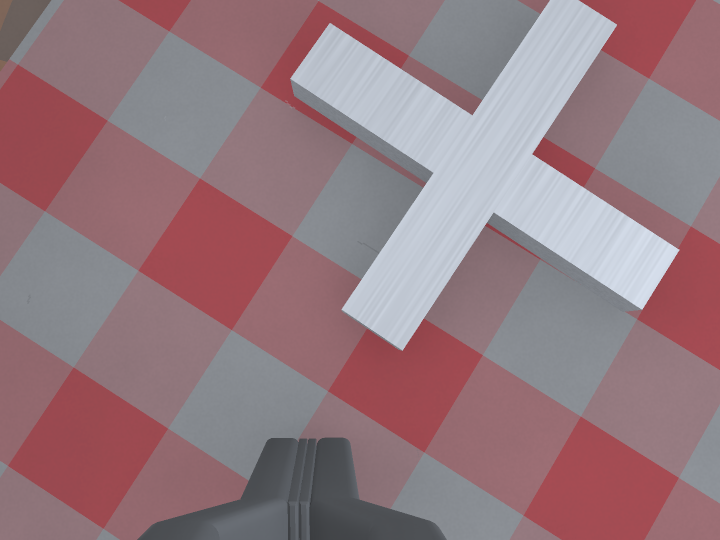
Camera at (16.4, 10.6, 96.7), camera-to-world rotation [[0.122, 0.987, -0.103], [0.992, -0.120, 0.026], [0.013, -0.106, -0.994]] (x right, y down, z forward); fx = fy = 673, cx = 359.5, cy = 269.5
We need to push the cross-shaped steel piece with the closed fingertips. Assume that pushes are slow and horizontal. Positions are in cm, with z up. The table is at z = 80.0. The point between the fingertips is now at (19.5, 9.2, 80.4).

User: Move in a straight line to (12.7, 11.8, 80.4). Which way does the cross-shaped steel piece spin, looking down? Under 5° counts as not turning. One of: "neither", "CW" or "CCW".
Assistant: CW

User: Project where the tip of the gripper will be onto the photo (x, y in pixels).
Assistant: (380, 185)

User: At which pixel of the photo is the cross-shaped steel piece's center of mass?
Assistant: (478, 169)
